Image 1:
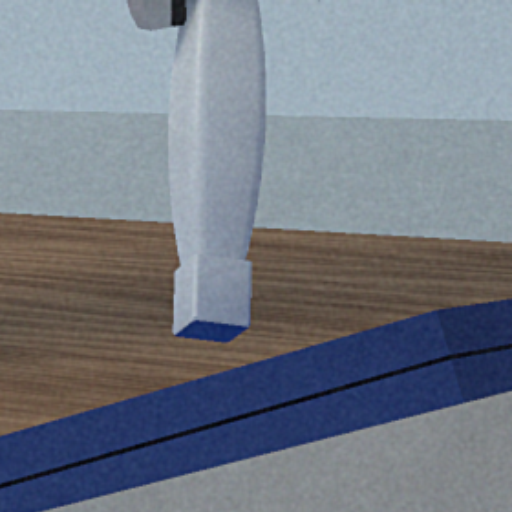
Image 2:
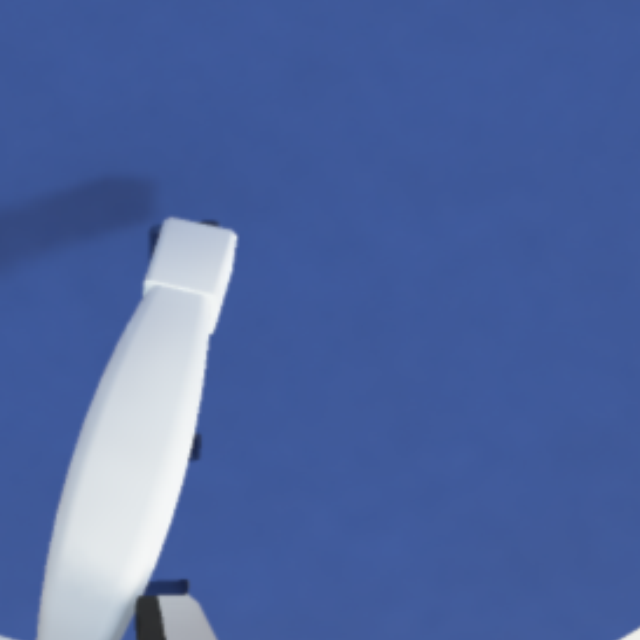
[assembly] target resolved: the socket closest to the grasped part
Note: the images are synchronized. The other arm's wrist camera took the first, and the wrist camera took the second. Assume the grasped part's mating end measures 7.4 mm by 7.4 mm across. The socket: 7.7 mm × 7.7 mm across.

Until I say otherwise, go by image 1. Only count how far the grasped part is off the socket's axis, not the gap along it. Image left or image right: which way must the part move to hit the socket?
Image left
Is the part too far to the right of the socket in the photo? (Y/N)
Y
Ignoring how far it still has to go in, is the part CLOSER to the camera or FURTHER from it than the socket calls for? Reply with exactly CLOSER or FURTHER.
CLOSER
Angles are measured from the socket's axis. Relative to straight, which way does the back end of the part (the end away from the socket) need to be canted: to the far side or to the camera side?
Camera side
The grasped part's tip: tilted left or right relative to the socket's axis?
left
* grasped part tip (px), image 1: x=211, y=331
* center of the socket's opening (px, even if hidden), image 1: x=195, y=424
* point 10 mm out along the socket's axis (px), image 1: x=174, y=348
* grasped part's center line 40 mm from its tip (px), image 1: x=219, y=22
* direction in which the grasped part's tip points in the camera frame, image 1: [-0.05, 0.98, -0.19]
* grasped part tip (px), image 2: x=199, y=243
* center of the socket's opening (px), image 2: x=183, y=243
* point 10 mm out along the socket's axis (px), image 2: x=192, y=316
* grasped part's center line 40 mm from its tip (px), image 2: x=91, y=587
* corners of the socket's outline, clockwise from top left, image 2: x=149, y=225, x=220, y=219, x=216, y=261, x=148, y=266
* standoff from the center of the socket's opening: 9 mm
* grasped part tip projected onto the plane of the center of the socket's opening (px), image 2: x=190, y=174
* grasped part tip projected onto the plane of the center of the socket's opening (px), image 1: x=232, y=405
